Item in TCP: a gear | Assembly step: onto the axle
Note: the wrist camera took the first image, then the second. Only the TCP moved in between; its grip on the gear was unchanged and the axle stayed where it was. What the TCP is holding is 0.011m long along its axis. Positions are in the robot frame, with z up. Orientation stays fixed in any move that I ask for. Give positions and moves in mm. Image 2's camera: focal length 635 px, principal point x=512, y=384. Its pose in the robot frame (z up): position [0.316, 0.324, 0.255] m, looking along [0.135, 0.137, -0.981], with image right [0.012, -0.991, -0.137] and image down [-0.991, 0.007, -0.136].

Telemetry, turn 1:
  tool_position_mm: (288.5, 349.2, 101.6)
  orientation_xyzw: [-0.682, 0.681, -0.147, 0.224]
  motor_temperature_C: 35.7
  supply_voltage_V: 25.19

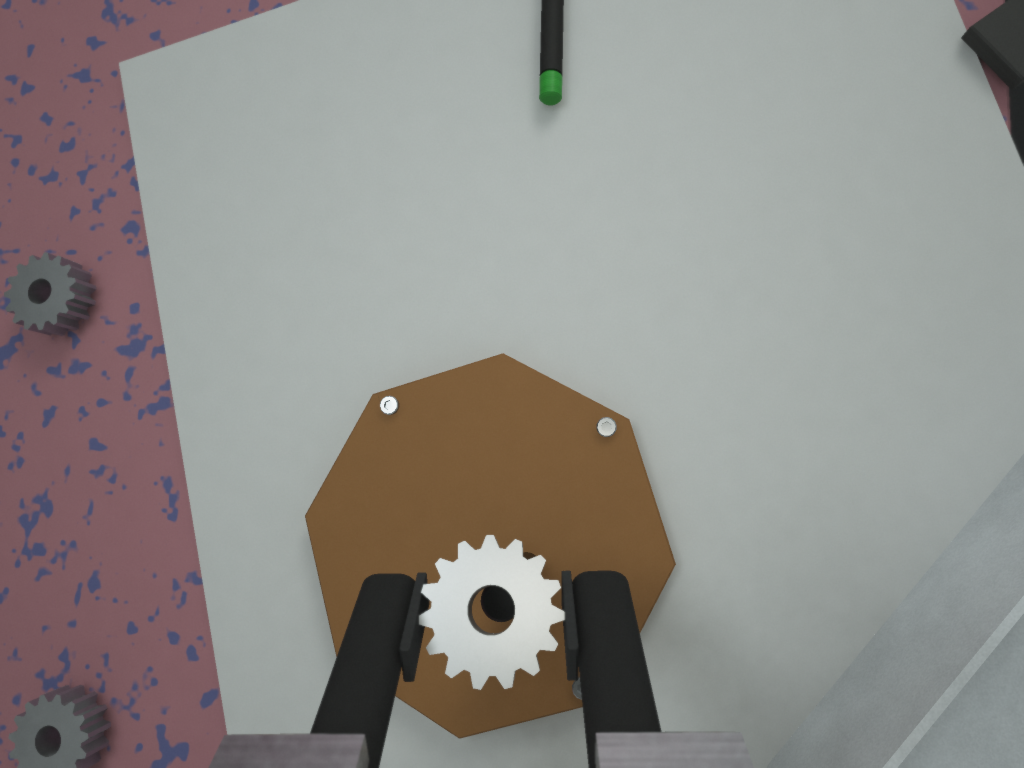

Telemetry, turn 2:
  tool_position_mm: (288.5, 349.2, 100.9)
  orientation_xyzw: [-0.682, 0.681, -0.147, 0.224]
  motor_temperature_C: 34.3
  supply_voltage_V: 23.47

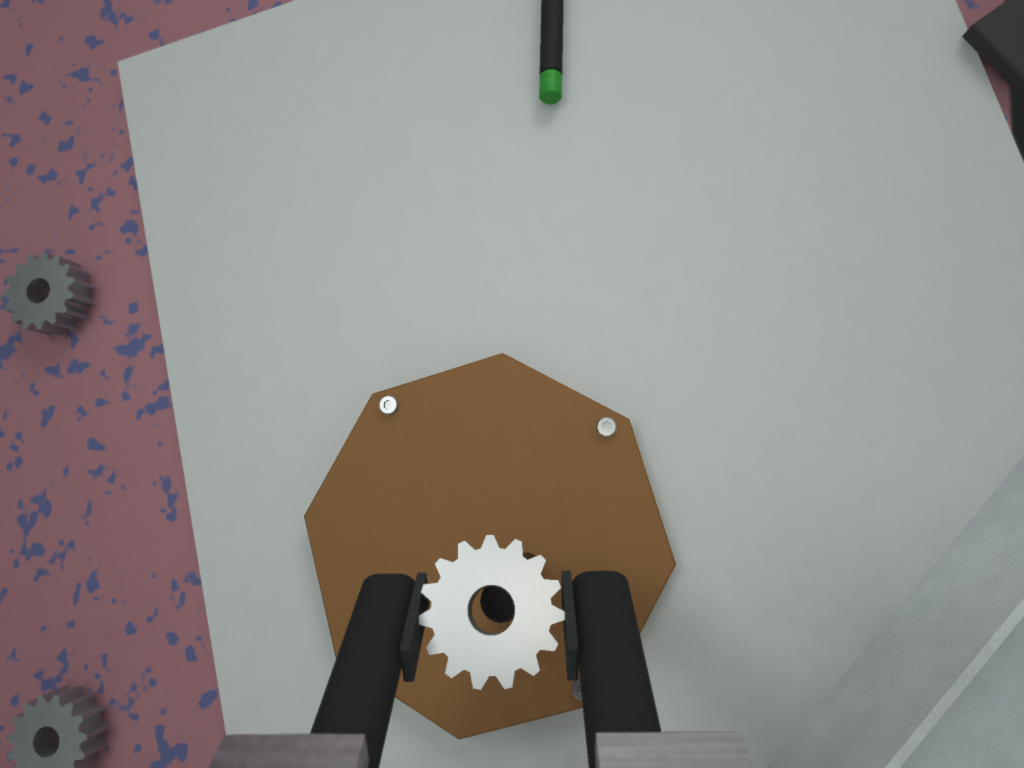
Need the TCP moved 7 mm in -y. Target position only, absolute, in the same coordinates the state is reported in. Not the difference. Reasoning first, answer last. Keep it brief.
Now at (288.5, 349.2, 100.9)
Move by (0.0, -7.0, 0.0)
x: 288.5 + 0.0 = 288.5
y: 349.2 - 7.0 = 342.2
z: 100.9 + 0.0 = 100.9
So: (288.5, 342.2, 100.9)
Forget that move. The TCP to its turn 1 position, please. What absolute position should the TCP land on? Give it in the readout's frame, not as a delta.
(288.5, 349.2, 101.6)
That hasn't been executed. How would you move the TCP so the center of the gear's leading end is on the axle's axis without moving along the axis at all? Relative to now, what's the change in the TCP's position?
(-0.1, 0.0, 0.0)
